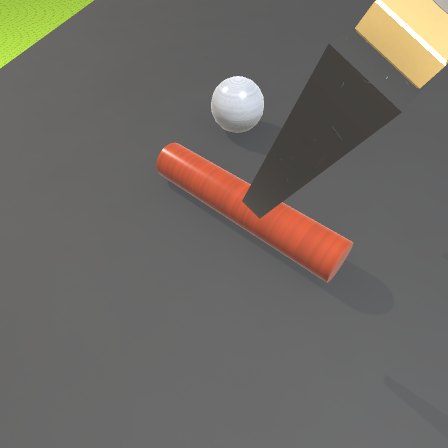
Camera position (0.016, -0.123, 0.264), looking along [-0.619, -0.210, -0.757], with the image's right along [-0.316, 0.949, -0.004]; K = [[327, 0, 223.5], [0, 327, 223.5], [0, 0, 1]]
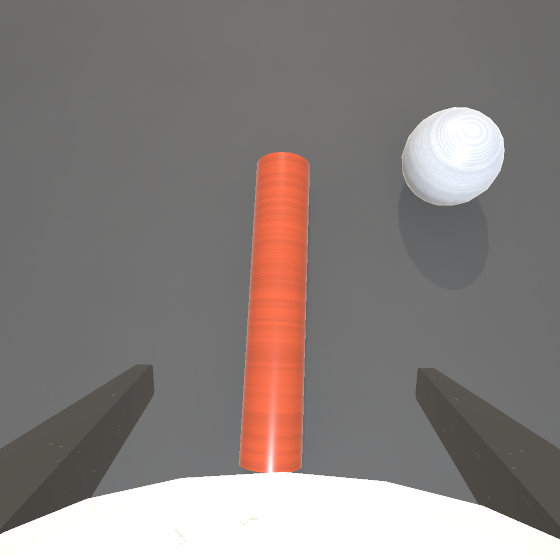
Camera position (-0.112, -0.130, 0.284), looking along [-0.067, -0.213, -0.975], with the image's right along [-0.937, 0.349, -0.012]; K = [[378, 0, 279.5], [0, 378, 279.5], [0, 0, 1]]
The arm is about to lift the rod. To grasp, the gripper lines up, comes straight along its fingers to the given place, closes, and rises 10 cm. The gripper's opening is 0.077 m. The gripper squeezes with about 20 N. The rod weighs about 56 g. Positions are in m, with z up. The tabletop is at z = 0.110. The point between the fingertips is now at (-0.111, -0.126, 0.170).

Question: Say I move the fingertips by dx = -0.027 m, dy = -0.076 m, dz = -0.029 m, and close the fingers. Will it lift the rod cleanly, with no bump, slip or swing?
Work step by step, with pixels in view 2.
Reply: Open fingertips: (188, 177) and (373, 178)
Their height above the table: 0.031 m
Way in: clear.
Between the pads: nothing. They close 0.004 m short of it.
Answer: No
